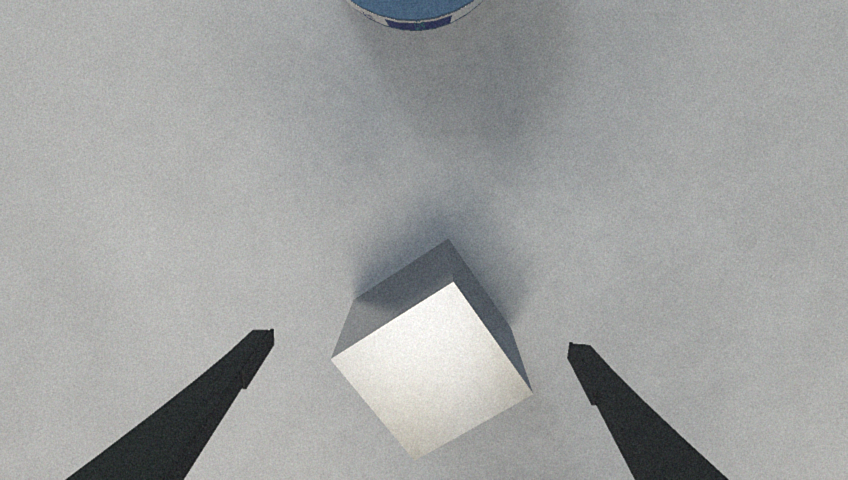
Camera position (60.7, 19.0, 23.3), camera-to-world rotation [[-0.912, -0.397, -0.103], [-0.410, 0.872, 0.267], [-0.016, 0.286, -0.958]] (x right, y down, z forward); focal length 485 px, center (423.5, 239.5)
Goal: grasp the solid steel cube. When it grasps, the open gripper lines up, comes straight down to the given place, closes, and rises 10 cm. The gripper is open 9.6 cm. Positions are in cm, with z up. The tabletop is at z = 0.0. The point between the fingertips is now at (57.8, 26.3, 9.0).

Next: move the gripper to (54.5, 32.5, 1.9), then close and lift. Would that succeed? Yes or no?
No

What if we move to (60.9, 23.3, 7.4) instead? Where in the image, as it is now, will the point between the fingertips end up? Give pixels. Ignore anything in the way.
(372, 212)

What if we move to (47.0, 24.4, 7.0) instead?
(700, 384)

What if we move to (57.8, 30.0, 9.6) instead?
(374, 442)

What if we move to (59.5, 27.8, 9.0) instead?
(354, 363)

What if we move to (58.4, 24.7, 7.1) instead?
(424, 274)

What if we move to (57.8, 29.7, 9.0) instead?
(380, 423)

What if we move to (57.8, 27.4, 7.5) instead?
(409, 348)

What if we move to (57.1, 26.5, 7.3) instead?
(436, 333)
